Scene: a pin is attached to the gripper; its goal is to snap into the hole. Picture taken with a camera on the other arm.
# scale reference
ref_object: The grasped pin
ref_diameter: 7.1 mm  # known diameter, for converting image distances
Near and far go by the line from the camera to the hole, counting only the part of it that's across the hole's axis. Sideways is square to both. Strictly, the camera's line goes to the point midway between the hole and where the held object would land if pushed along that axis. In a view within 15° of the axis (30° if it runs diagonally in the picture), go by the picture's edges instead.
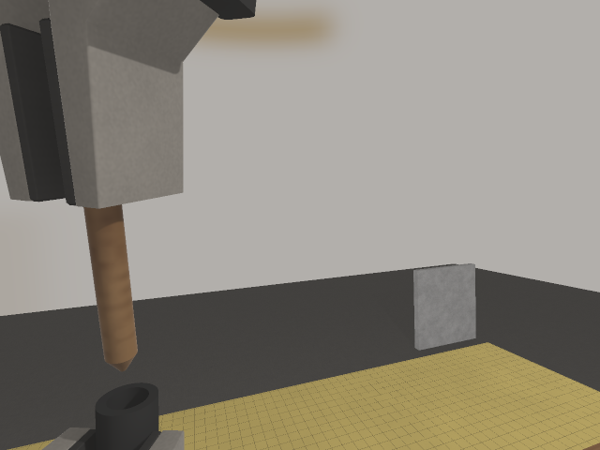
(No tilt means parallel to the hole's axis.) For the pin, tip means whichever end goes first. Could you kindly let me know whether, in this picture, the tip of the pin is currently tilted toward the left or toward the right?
The tip is tilted toward the right.
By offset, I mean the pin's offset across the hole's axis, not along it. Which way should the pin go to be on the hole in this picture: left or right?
right
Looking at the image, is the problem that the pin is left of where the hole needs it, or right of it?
It's left of it.
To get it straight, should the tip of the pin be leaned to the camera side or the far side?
Lean it 10° to the camera side.
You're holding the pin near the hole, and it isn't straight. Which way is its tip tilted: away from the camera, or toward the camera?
away
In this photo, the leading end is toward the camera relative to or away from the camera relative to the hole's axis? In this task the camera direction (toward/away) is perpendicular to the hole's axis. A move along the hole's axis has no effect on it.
toward
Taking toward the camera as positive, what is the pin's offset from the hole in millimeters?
0.9 mm
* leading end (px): (123, 369)
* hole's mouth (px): (128, 397)
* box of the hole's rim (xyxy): [106, 387, 148, 409]
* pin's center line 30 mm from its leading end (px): (109, 253)
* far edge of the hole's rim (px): (127, 388)
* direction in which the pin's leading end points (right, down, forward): [-0.03, 0.97, 0.24]
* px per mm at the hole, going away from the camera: 2.1
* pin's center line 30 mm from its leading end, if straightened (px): (120, 247)
